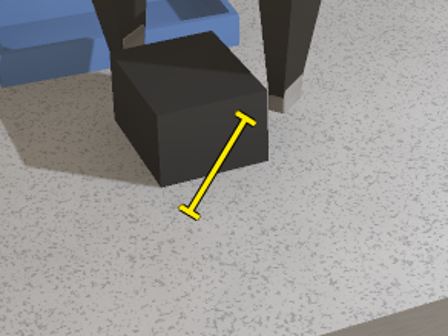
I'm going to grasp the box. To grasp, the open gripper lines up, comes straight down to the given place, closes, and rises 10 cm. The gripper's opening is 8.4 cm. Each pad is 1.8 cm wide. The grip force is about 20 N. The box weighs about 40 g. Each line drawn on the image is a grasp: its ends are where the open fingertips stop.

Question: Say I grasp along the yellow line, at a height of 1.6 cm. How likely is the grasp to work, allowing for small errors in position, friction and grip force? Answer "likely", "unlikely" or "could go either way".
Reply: unlikely
